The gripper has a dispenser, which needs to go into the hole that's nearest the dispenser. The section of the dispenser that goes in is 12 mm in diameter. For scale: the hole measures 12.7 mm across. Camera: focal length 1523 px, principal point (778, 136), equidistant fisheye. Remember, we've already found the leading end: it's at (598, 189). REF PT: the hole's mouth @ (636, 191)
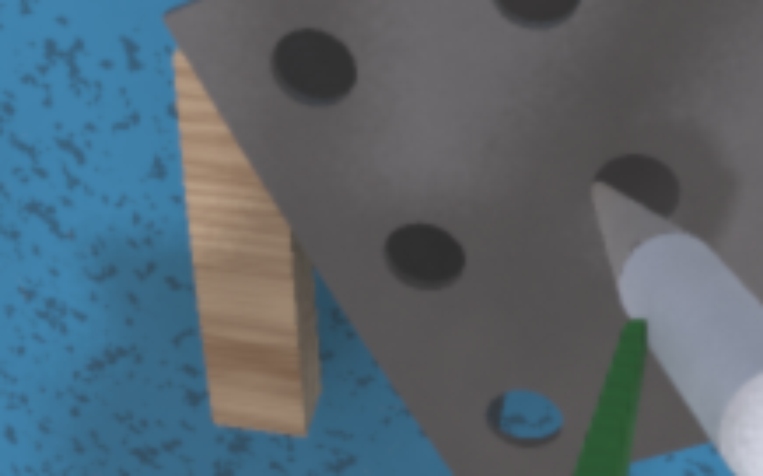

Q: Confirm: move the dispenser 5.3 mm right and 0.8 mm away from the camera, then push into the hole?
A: Not yet. Tilt the dispenser's back end 14 degrees left and 21 degrees away from the camera, pivoting on its leading end. Then make that move, and push it straight in.
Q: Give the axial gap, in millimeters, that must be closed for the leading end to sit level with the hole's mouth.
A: 2.2 mm
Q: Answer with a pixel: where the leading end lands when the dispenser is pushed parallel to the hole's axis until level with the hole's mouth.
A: (600, 181)
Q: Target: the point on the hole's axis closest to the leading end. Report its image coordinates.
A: (635, 200)
